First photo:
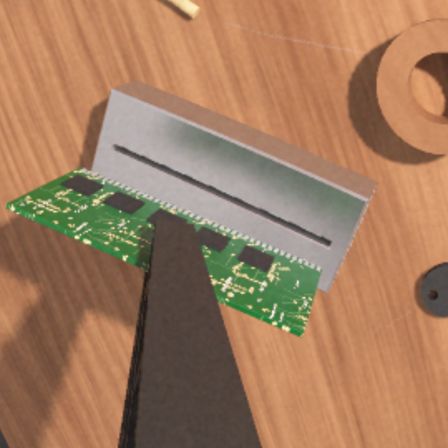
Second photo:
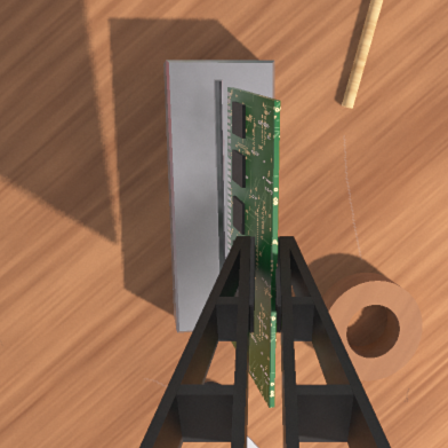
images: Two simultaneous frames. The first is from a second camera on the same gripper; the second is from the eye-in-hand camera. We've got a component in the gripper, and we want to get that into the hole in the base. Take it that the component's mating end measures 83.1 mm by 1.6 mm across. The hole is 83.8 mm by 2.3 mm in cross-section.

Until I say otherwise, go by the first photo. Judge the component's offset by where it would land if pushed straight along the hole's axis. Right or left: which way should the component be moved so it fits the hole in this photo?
left
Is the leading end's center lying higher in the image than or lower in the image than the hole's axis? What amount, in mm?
Lower, 1 mm
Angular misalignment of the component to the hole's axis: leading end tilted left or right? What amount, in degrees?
Left, 6.8°
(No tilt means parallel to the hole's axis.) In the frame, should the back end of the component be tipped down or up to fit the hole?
down
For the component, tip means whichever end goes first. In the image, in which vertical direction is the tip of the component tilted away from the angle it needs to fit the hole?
Down
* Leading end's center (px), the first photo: (197, 217)
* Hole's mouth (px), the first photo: (217, 193)
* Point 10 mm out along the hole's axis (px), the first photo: (206, 202)
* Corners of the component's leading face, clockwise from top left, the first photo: (86, 168), (316, 265), (315, 269), (84, 173)
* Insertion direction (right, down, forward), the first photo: [0.41, -0.36, 0.84]
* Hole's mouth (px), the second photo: (221, 202)
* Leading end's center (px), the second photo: (230, 219)
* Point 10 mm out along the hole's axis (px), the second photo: (224, 206)
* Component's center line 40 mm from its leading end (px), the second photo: (266, 257)
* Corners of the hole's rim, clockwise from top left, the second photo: (214, 84), (221, 84), (226, 311), (220, 312)
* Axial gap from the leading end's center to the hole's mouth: 23 mm
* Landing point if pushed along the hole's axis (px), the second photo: (221, 208)
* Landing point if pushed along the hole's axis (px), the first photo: (223, 195)
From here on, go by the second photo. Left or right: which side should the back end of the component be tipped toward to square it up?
Left
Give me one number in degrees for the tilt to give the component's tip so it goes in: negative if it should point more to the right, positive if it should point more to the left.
-6.0°
